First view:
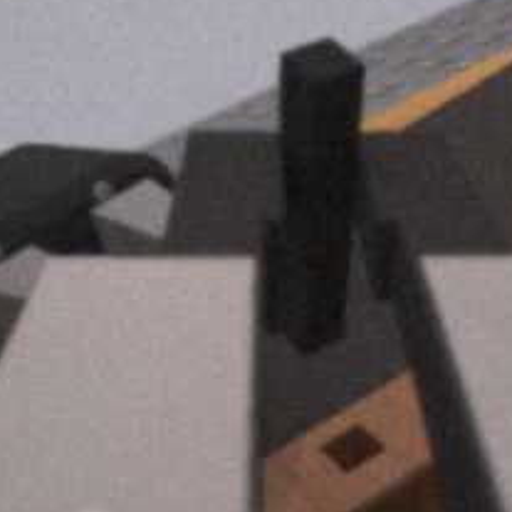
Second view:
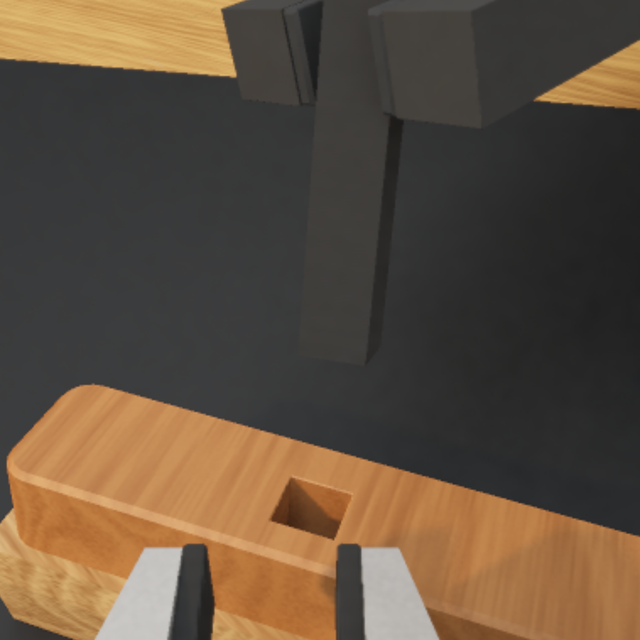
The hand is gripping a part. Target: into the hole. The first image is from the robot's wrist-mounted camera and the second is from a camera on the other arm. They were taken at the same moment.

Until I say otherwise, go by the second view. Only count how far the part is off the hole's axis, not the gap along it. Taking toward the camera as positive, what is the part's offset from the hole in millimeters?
1.6 mm
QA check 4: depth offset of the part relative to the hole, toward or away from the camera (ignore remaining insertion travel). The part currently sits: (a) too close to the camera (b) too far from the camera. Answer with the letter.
a
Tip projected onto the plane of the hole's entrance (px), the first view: [342, 448]
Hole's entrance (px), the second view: [312, 506]
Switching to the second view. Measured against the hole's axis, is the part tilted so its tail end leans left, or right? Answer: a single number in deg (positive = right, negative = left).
-2
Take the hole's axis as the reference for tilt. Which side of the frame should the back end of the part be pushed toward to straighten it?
Right
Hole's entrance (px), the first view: [352, 448]
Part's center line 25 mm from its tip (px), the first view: [315, 224]
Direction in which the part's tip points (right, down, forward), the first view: [0.00, 0.78, 0.63]
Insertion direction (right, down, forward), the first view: [0.24, 0.86, 0.45]
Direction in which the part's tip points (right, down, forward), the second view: [-0.07, 0.95, 0.31]
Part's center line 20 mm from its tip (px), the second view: [354, 184]
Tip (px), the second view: [340, 350]
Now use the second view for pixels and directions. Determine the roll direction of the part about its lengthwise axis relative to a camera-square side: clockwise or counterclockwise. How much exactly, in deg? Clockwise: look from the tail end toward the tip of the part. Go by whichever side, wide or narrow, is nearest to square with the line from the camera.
13° clockwise
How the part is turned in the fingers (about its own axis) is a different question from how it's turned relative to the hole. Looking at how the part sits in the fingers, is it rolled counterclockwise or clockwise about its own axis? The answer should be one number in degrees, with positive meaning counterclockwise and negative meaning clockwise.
31
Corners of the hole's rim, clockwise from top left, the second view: [291, 476], [352, 493], [334, 539], [270, 519]
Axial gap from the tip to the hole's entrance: 28.7 mm
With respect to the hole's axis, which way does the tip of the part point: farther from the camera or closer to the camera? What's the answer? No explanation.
Closer
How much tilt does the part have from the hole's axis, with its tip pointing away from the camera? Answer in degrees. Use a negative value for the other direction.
-18
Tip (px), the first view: [310, 332]
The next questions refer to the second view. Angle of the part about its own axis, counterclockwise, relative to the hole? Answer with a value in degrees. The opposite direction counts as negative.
0
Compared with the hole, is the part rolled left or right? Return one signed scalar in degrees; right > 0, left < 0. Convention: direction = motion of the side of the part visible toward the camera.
0
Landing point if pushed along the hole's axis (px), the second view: [319, 515]
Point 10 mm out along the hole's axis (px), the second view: [318, 454]
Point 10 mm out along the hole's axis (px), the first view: [342, 410]
